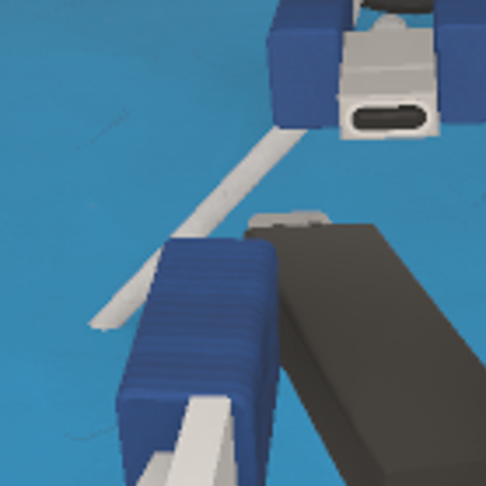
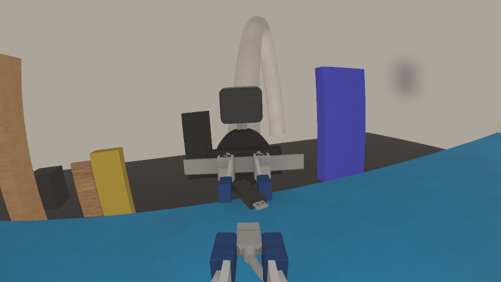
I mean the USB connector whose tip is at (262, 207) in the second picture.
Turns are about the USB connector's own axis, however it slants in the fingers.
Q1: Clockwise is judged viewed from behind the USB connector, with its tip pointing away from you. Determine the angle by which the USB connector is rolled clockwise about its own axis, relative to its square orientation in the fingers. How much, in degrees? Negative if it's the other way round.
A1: 6.2

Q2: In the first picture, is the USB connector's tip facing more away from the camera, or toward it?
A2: Away

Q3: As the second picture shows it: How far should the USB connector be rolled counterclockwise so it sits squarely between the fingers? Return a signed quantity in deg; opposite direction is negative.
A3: -6.2
